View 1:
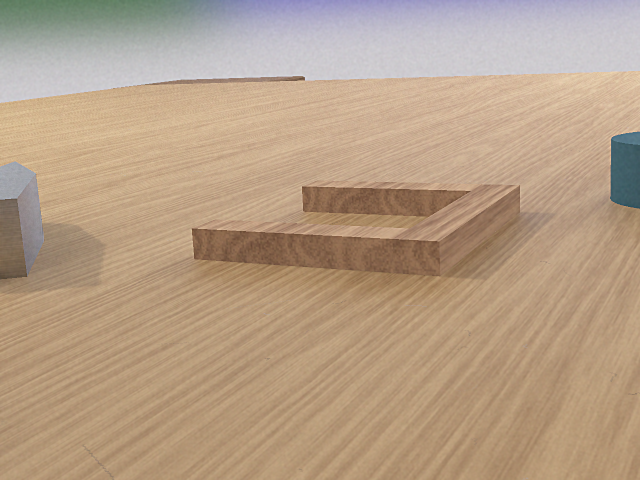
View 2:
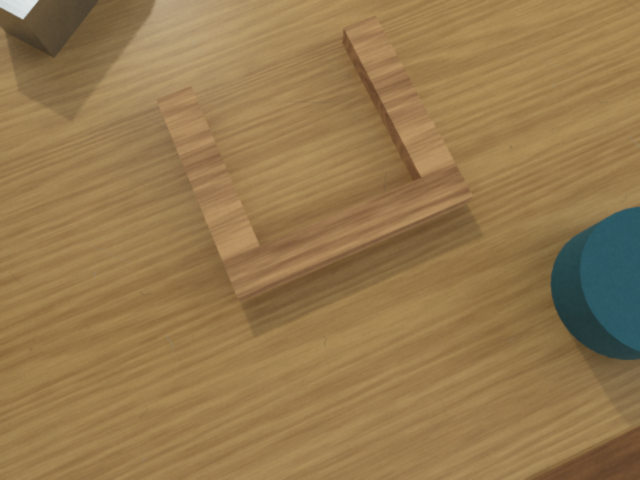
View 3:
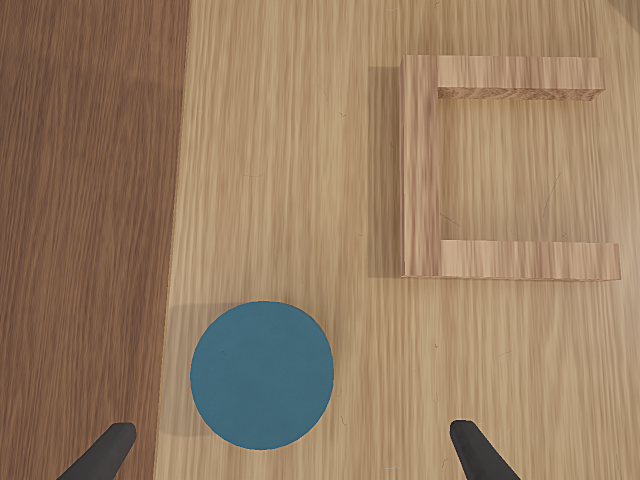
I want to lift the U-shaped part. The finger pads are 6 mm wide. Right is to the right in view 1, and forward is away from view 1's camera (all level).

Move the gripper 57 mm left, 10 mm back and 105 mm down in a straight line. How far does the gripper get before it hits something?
About 92 mm
